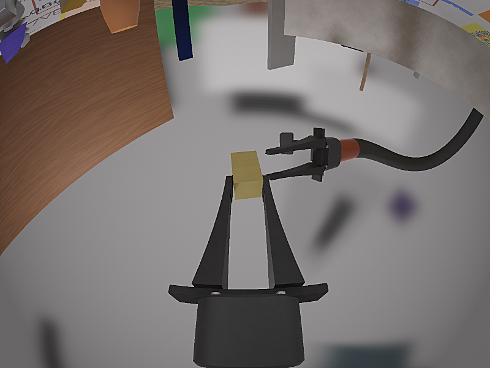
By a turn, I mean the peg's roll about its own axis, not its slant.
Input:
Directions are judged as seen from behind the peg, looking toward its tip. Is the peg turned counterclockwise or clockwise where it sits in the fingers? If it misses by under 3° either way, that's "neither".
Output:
neither
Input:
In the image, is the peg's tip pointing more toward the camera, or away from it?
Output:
away
